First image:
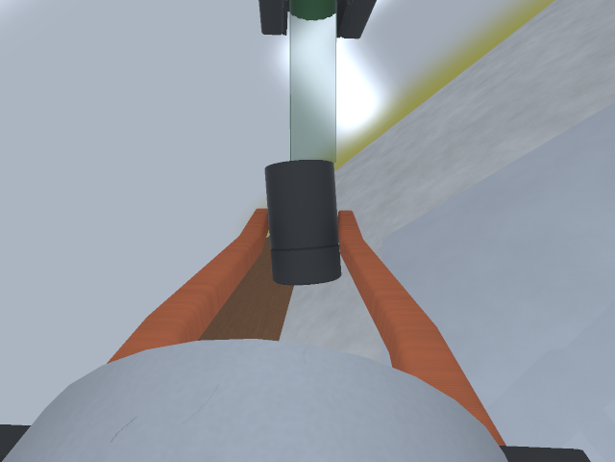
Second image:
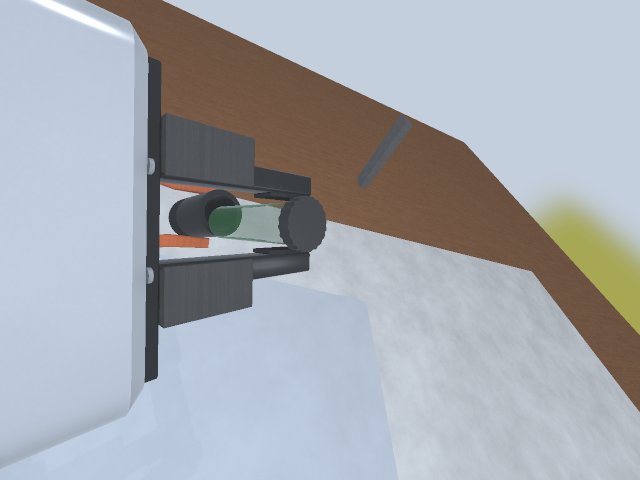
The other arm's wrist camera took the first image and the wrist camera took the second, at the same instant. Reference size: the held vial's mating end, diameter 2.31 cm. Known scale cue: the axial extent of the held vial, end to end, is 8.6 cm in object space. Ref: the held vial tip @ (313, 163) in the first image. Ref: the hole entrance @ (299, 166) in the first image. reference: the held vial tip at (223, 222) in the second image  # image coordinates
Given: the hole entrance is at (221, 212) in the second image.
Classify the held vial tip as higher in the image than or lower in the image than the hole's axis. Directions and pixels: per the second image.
Lower
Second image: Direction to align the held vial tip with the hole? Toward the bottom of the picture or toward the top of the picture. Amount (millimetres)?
7 mm up
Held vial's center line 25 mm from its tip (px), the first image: (313, 113)
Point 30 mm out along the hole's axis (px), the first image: (294, 105)
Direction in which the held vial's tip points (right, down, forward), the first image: [0.00, 1.00, 0.02]
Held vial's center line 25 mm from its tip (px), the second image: (242, 222)
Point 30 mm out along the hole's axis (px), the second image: (245, 208)
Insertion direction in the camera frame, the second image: [-0.73, 0.05, 0.68]
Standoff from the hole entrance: 1 mm
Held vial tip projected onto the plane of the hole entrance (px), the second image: (222, 222)
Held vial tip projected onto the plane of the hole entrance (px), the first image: (313, 165)
